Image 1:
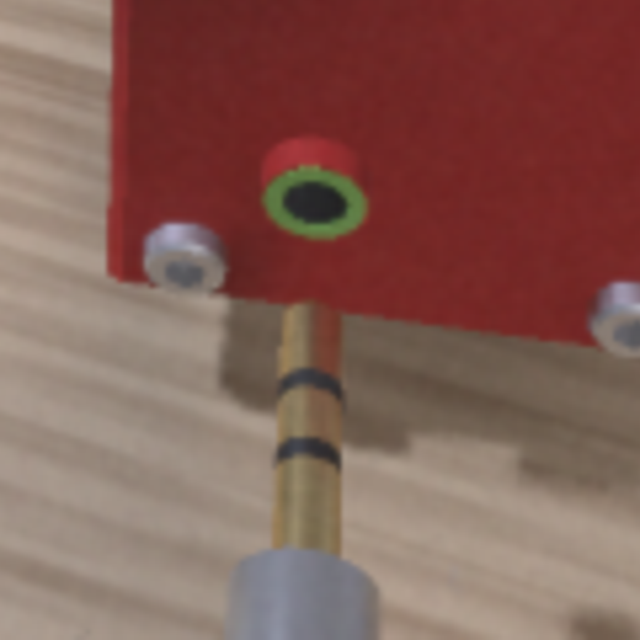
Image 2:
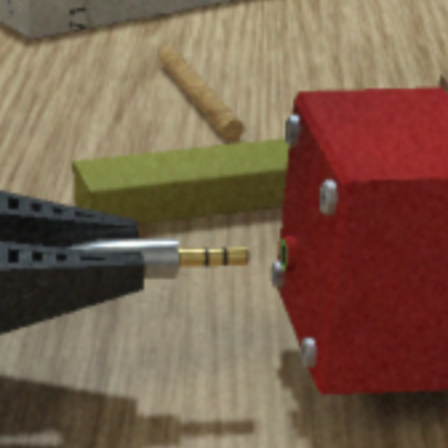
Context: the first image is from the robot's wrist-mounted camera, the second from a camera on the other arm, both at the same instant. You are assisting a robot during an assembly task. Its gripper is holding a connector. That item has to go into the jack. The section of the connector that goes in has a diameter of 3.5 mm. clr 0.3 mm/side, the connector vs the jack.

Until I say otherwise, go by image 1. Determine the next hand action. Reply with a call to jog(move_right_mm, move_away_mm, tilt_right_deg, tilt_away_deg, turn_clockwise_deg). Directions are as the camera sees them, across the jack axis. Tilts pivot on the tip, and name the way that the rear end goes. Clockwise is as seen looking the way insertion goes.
jog(-0.1, 0.0, 0, 0, 0)

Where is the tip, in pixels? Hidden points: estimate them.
(313, 313)

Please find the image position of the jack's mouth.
(315, 203)

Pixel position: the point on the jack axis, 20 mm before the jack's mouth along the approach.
(304, 573)

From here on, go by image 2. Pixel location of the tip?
(248, 256)

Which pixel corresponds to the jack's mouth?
(283, 254)

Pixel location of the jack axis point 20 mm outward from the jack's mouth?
(180, 258)

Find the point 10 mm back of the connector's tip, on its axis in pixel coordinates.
(196, 257)

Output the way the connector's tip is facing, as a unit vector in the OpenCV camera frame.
[1.00, -0.04, 0.06]

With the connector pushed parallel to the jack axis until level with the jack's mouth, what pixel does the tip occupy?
(283, 254)

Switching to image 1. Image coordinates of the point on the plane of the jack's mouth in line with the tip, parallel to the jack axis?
(316, 203)
